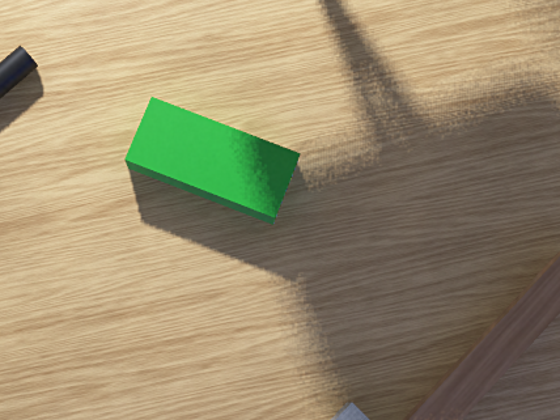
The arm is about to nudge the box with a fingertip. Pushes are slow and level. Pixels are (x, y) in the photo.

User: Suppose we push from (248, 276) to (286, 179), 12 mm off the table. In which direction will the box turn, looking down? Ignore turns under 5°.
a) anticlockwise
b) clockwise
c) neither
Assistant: a
